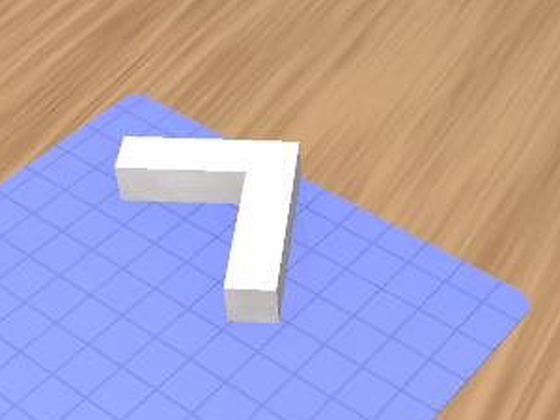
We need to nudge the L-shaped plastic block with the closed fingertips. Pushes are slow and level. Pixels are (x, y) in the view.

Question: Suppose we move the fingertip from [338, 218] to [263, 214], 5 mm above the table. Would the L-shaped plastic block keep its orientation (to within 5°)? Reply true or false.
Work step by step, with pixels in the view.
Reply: In the view, it goes mostly left.
The center of mass is at [233, 204]. Projected to the push's height, it's at [234, 211].
The push's line passes through the center of mass.
Pushing left, through the center of mass, slides it with almost no turn.
Answer: true
